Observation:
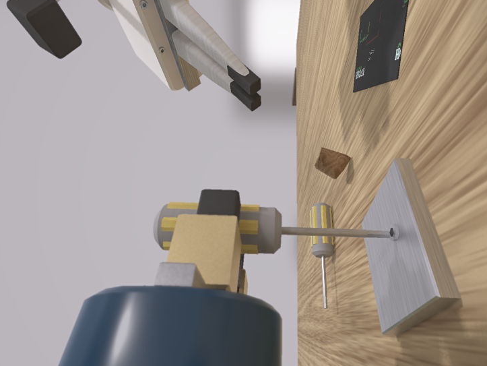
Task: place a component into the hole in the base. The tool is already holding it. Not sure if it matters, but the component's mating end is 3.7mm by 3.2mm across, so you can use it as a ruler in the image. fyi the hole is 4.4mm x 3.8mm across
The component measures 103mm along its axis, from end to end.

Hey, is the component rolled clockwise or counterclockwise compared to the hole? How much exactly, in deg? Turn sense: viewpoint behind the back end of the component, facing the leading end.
Unclear from this view: probably between 41 degrees clockwise and 15 degrees counterclockwise. I'd look again from closer, or from another side.
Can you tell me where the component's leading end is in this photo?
x=388, y=234
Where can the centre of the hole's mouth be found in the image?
x=391, y=232
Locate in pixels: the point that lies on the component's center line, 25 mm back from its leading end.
x=332, y=232
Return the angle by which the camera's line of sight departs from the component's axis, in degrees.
68
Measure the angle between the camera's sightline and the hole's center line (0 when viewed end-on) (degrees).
68
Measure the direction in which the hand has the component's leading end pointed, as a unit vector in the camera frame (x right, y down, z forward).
[1.00, 0.03, -0.02]
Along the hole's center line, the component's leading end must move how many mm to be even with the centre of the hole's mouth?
1 mm
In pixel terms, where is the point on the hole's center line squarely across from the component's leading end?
x=389, y=232
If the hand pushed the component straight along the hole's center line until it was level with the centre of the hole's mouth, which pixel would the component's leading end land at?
x=391, y=234
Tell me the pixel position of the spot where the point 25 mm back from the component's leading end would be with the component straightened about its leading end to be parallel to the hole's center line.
x=332, y=232
